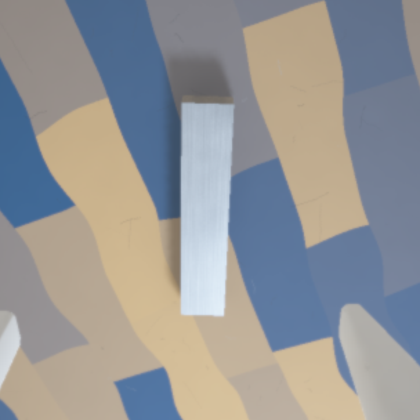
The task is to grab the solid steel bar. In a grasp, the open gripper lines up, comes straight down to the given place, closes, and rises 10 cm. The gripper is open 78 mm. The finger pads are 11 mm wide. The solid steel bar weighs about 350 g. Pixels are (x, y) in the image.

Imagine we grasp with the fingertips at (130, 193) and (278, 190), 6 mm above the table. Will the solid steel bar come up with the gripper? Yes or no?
Yes
